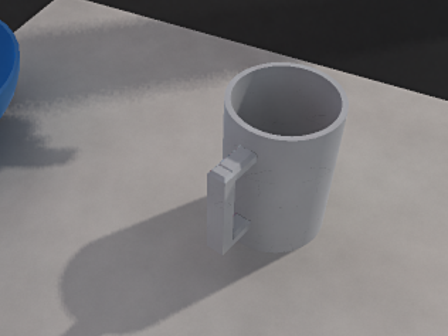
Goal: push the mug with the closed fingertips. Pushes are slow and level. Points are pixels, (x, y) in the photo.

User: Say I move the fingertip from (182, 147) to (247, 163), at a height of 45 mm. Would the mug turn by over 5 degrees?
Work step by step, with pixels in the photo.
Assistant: In the photo, it goes mostly right.
The center of mass is at (271, 173).
The push's line passes through the center of mass.
Pushing right, through the center of mass, slides it with almost no turn.
Answer: No
